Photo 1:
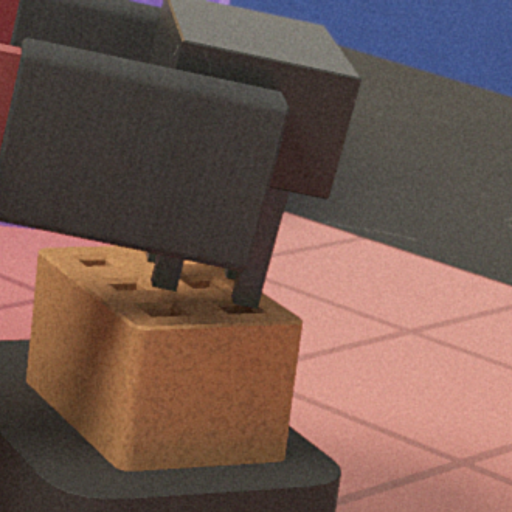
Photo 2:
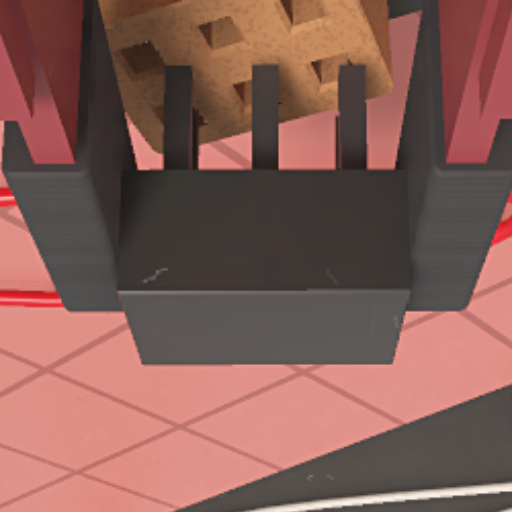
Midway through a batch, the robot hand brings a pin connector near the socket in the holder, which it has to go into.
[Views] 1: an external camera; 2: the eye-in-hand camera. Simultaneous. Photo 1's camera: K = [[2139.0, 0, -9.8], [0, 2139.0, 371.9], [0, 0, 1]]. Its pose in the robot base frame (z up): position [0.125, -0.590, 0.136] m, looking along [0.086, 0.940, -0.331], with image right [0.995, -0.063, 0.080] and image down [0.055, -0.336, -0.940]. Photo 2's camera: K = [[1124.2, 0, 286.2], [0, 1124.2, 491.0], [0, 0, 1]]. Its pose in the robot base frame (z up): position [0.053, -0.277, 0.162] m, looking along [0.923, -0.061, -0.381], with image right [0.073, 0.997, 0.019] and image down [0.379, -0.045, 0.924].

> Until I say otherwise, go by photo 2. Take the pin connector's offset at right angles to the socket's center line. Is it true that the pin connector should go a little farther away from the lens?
No
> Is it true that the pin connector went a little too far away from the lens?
Yes
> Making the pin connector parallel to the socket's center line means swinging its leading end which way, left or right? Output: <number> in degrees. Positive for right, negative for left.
-0.7
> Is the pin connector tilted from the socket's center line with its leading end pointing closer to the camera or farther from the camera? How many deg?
7.4 deg closer
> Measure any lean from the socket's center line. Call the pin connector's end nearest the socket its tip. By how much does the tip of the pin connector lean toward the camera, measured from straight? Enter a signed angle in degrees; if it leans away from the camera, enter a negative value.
7.4°
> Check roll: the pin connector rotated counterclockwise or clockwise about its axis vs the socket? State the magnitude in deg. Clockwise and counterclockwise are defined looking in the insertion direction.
20.6 deg clockwise
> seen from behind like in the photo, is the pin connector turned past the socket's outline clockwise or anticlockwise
clockwise
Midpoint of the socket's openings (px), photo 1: [166, 282]
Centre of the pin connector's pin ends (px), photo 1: [197, 269]
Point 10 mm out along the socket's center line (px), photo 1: [173, 217]
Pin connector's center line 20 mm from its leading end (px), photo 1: [230, 141]
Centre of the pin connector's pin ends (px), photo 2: [266, 98]
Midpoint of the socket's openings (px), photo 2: [238, 67]
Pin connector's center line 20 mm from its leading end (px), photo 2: [266, 223]
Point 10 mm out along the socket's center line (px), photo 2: [238, 124]
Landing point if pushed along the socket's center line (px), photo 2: [266, 91]
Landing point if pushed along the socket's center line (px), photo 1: [196, 277]
